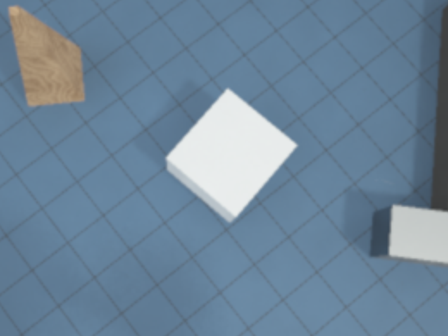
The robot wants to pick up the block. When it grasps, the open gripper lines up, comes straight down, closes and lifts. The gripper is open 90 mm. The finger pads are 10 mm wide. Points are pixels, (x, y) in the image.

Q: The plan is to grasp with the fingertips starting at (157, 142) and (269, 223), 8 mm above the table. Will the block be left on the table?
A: No.
